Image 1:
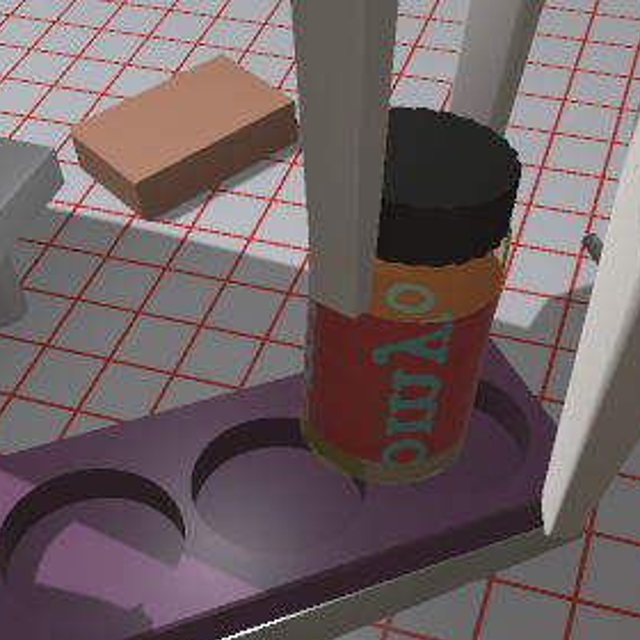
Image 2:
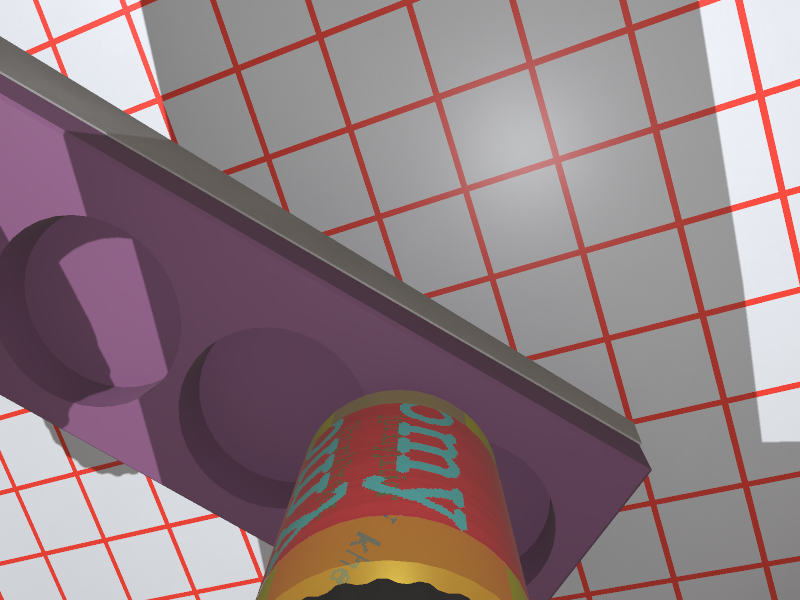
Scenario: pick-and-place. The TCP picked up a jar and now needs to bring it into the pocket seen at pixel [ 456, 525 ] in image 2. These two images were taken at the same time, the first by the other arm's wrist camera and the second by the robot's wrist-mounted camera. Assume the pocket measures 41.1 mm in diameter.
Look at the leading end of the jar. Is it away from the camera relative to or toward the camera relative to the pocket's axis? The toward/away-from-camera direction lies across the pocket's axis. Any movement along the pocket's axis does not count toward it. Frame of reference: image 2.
toward
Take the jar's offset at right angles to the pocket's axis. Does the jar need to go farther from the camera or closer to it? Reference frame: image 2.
Farther from the camera, by 10.5 mm.
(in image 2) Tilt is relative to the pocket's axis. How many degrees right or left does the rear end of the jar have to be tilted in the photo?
4.8° left.
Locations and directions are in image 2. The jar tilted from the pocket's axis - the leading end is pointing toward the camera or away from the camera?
away
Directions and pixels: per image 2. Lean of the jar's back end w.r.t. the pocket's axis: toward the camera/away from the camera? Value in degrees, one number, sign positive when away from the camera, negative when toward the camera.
-1.7
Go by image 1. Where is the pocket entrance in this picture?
(448, 429)
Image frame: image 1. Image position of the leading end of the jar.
(381, 430)
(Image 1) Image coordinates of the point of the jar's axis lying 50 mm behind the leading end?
(408, 250)
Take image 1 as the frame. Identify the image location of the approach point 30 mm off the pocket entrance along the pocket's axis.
(466, 337)
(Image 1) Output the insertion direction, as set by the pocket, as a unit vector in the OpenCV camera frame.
[-0.05, 0.59, 0.80]
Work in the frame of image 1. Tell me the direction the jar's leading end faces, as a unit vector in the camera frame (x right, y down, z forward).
[-0.08, 0.65, 0.75]
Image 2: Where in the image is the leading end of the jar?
(400, 476)
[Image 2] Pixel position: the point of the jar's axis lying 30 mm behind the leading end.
(396, 566)
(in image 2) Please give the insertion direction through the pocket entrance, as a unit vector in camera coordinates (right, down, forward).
[0.10, -0.26, 0.96]
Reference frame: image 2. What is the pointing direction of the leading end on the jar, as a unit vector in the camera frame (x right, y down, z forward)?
[0.02, -0.24, 0.97]
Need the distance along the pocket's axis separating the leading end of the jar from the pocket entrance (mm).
1.7 mm
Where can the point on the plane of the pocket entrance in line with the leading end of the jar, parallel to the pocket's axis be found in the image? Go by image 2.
(401, 472)
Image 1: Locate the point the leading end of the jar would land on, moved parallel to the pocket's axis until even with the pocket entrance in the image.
(381, 435)
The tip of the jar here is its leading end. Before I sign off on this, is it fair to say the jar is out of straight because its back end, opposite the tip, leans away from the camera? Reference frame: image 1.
Yes
